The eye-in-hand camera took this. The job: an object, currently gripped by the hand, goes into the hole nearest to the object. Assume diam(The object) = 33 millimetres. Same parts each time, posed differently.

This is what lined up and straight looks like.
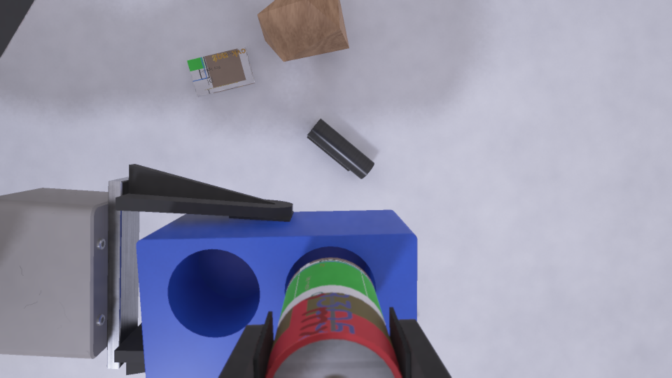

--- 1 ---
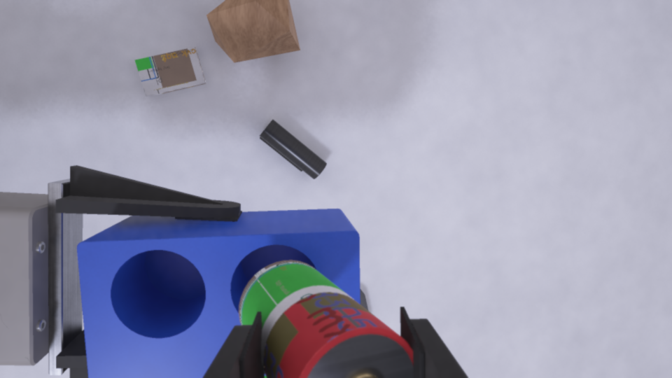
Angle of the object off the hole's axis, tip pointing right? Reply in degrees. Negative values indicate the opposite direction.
-16
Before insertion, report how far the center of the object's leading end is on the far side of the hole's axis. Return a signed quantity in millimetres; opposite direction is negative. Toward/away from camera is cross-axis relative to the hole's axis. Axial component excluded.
-0.3
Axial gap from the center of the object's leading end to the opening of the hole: 18.6 mm
